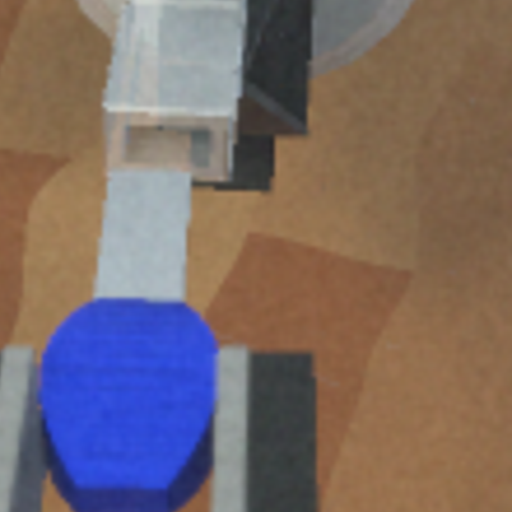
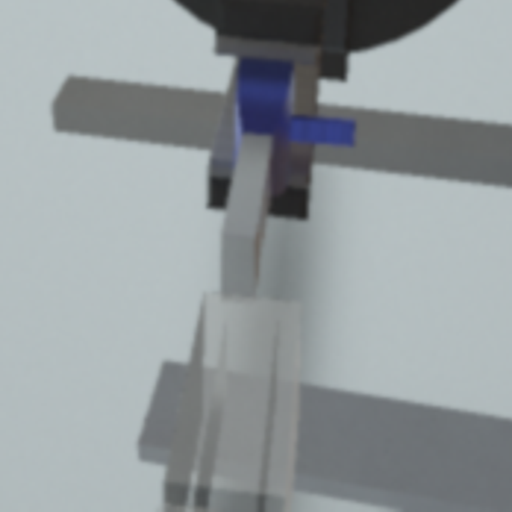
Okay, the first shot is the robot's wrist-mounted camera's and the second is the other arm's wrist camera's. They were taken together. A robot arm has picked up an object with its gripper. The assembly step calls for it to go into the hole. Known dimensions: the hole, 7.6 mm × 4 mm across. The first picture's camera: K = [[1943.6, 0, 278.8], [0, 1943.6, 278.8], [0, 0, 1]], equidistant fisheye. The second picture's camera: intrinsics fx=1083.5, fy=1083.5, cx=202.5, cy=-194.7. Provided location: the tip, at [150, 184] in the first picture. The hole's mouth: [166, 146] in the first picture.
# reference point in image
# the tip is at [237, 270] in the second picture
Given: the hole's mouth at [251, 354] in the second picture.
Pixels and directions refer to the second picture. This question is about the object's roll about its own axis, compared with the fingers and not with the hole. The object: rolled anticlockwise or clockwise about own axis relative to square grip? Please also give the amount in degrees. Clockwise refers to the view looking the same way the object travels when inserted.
2° clockwise
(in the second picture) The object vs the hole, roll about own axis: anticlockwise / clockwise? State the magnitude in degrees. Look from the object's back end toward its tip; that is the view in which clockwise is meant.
1° anticlockwise
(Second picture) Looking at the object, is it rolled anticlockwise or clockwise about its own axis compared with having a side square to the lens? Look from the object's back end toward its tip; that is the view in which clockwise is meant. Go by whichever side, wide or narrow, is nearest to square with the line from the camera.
Clockwise
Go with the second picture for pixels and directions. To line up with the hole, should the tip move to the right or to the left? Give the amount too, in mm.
2.2 mm right
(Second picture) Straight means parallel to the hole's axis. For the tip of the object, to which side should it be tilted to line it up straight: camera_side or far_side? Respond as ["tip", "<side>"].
["tip", "far_side"]
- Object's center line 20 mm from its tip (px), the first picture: [136, 339]
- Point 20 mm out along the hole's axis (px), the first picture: [146, 288]
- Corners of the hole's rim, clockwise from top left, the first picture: [123, 125], [211, 129], [210, 167], [123, 162]
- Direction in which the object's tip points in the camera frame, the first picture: [0.00, -0.61, 0.79]
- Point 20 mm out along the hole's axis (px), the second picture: [272, 203]
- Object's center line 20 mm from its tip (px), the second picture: [258, 151]
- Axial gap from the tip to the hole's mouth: 9.0 mm
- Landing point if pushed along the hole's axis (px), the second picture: [224, 344]
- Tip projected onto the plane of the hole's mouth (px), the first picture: [159, 125]
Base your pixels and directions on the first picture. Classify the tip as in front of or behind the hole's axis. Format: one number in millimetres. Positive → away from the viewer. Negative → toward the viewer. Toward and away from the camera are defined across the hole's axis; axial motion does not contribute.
-2.1
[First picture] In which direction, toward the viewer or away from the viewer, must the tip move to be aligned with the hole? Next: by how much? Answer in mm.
2.1 mm away
